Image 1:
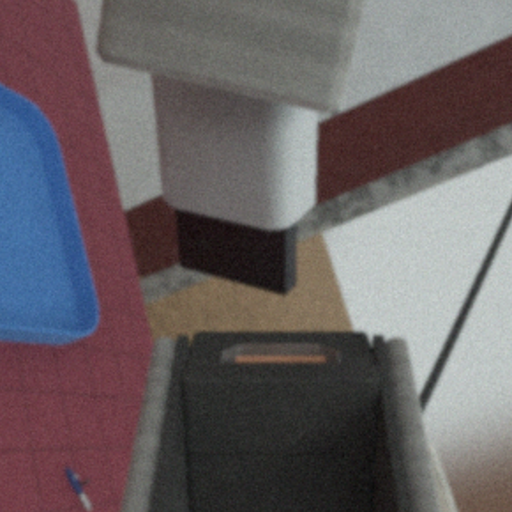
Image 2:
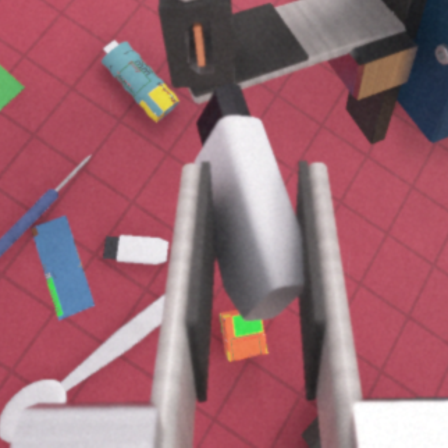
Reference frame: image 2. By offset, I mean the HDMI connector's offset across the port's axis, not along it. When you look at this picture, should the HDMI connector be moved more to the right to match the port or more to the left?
left

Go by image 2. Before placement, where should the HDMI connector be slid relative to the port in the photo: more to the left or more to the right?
It should be slid more to the left.

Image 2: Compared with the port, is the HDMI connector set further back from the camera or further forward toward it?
Further back

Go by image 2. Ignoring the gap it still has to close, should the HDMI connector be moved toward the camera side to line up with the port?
Yes

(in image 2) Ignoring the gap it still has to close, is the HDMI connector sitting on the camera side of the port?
No

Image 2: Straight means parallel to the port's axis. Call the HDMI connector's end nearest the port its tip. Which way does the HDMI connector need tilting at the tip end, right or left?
Right

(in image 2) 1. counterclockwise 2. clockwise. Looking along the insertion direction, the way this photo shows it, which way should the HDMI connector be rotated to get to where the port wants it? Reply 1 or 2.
1

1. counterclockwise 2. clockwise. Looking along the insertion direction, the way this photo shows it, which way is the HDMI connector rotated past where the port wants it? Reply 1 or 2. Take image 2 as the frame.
2
